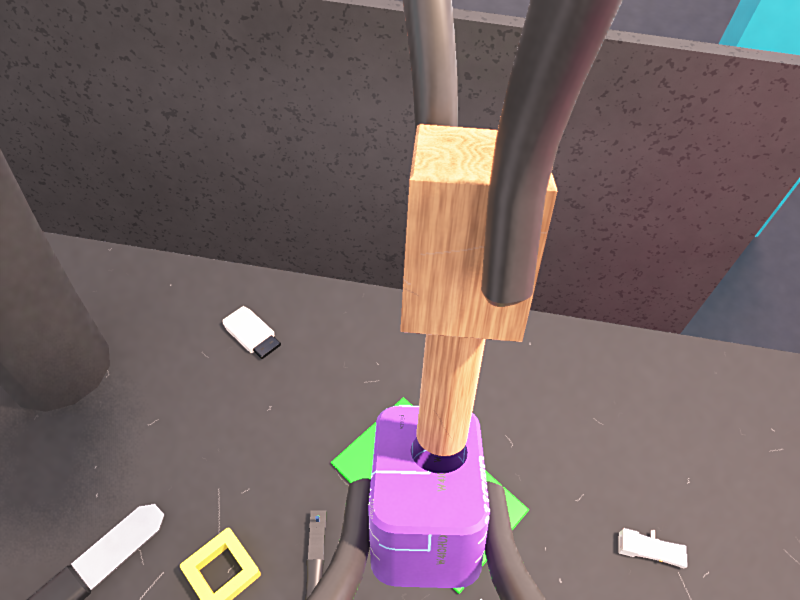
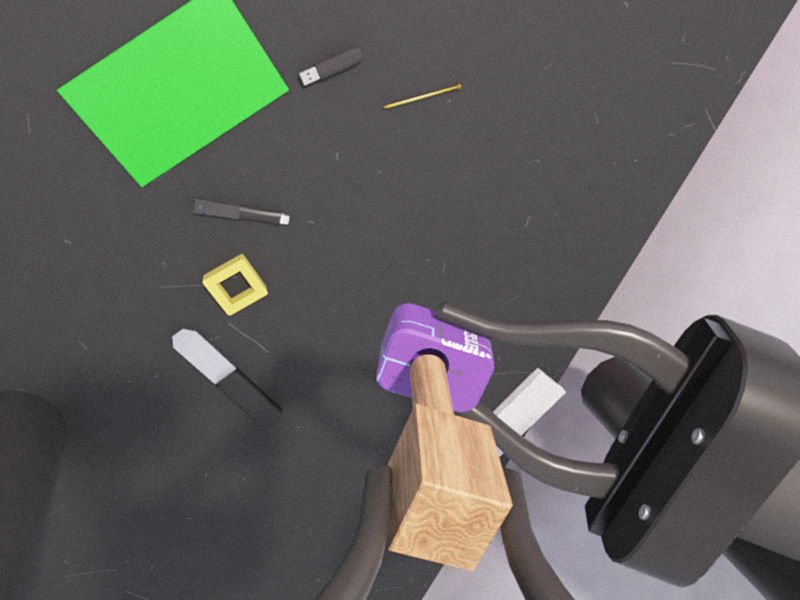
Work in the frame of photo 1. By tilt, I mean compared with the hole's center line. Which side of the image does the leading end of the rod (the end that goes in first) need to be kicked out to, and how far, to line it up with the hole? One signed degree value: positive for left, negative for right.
-2.8°
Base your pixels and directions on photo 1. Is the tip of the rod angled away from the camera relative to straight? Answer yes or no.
yes
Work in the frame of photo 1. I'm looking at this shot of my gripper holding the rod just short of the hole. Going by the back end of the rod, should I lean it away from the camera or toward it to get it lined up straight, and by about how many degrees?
Away from the camera, 3.7°
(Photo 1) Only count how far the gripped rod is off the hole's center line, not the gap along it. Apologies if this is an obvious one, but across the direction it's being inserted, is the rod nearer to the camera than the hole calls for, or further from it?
further
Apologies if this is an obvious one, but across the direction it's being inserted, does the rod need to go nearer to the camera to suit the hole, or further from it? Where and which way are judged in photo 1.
nearer
